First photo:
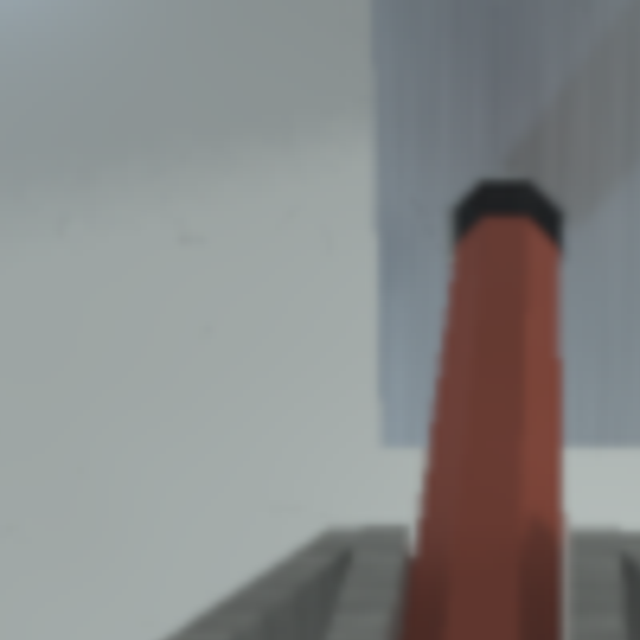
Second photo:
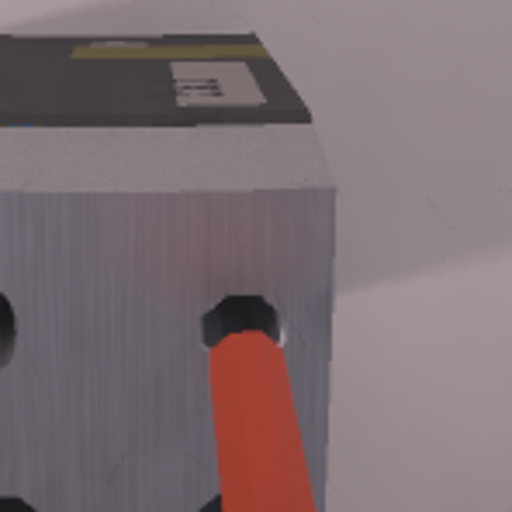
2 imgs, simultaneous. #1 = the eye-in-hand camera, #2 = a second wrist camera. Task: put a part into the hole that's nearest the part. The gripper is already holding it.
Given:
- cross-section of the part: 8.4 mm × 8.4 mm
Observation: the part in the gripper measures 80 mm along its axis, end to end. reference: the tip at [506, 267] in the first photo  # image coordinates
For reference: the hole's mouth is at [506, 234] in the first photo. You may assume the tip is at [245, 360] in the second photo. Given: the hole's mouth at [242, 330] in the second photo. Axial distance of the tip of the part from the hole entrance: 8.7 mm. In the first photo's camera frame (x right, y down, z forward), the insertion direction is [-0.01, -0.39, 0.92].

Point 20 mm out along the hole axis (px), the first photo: [502, 307]
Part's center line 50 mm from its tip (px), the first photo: [493, 509]
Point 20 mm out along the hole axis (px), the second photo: [254, 407]
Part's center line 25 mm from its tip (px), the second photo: [261, 469]
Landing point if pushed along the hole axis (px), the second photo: [240, 328]
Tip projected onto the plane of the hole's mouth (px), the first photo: [508, 237]
